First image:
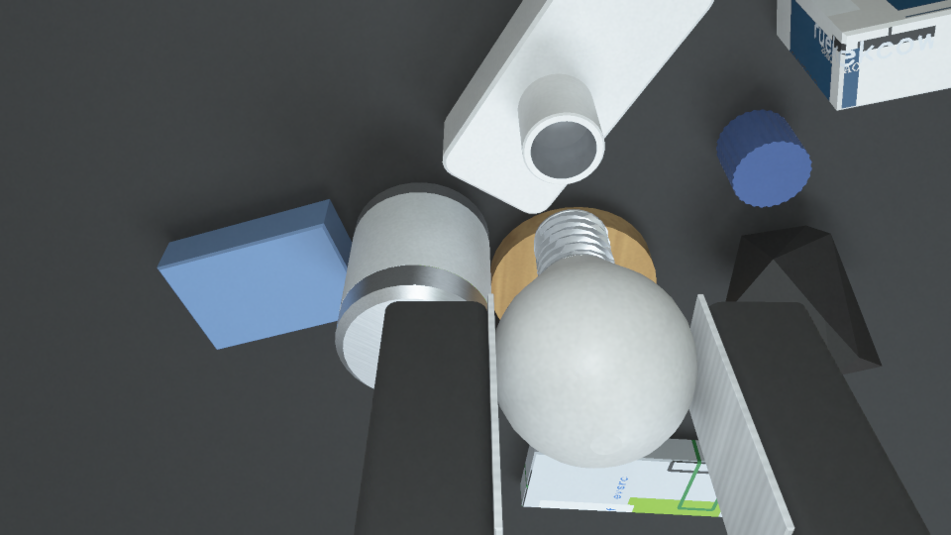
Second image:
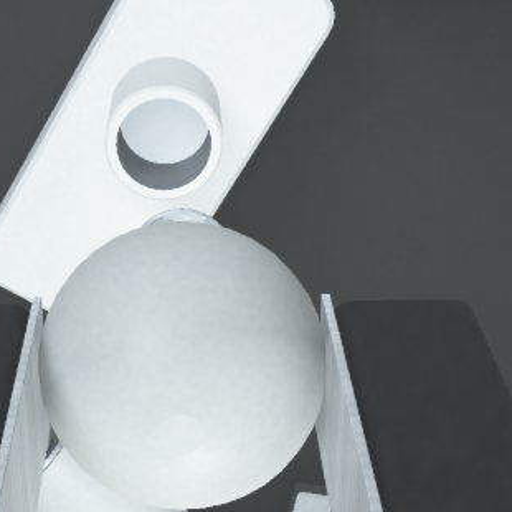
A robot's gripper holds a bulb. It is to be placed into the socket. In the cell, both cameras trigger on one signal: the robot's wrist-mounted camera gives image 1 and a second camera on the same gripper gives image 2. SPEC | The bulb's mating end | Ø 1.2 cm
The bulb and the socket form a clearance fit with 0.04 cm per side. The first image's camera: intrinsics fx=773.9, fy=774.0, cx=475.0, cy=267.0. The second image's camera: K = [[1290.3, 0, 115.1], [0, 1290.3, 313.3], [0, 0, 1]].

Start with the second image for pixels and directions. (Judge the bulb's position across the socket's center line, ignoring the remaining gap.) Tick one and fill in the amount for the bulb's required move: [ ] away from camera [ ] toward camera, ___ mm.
Toward camera, 3 mm
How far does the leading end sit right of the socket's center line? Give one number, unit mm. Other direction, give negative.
2
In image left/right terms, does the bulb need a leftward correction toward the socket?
Yes
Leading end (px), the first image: (570, 238)
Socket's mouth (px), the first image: (563, 150)
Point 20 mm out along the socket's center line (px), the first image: (574, 209)
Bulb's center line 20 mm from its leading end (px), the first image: (585, 324)
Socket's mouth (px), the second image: (163, 144)
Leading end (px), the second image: (181, 255)
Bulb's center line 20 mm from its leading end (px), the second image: (181, 330)
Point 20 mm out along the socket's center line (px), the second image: (161, 193)
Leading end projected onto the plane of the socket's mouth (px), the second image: (181, 167)
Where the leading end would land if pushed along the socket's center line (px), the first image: (552, 136)
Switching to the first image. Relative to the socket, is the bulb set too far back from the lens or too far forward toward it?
Too far forward toward the lens, 4 mm.
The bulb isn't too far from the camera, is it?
No, it isn't.
